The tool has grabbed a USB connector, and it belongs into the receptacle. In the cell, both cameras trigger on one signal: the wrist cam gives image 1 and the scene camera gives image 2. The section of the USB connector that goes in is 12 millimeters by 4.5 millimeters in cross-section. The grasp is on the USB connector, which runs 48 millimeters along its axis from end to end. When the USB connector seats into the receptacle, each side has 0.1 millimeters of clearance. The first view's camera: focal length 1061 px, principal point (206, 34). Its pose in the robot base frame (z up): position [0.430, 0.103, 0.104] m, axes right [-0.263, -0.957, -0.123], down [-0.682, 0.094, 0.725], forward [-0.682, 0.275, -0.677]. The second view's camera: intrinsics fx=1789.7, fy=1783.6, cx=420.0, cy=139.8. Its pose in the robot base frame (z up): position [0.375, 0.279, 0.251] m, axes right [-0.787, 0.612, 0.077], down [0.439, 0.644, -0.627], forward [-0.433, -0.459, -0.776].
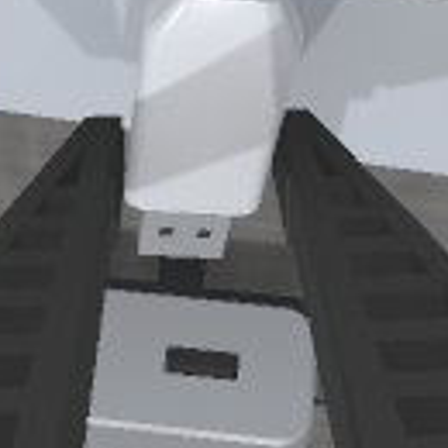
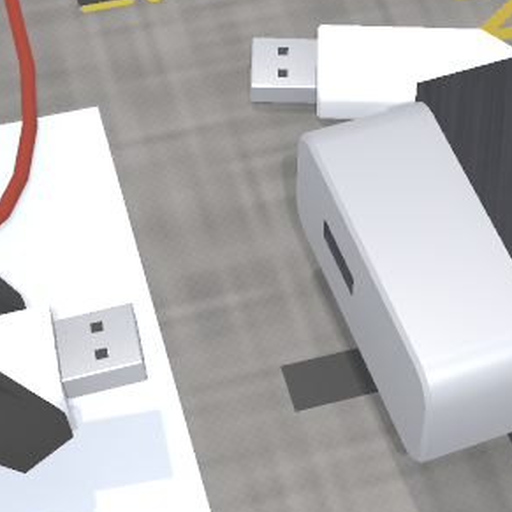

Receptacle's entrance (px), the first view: (201, 362)
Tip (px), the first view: (179, 244)
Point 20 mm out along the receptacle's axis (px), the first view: (200, 302)
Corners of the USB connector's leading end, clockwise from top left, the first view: (138, 229), (220, 234), (221, 259), (137, 255)
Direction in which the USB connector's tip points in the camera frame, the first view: [-0.14, 0.74, 0.66]
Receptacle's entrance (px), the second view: (338, 257)
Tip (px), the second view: (139, 340)
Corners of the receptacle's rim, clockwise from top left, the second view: (324, 217), (353, 279), (352, 296), (323, 235)
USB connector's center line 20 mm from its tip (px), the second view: (5, 373)
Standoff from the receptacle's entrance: 32.7 mm
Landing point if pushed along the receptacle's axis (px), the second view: (344, 278)
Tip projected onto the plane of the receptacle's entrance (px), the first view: (185, 350)
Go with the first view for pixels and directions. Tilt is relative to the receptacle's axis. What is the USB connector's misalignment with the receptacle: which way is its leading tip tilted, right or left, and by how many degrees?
Left, 9 degrees
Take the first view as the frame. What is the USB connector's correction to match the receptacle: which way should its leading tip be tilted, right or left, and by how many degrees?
Right, 9 degrees
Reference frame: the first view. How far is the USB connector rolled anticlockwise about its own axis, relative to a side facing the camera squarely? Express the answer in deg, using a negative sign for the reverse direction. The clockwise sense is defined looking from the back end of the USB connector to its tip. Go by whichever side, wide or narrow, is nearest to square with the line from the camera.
11
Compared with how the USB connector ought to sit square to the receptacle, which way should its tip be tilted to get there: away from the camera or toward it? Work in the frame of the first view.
Away from the camera
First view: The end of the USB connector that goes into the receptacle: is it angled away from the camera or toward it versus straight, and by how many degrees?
Toward the camera, 5°
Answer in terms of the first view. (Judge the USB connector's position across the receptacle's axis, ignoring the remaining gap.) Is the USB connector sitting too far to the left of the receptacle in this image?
Yes
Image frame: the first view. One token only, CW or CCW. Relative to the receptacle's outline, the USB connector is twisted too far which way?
CCW
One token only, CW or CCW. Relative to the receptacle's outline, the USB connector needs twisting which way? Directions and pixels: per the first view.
CW
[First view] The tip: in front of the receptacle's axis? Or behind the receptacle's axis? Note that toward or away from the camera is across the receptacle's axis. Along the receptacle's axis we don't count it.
Behind
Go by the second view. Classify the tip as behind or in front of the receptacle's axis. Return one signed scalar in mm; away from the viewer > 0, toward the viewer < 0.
-0.1
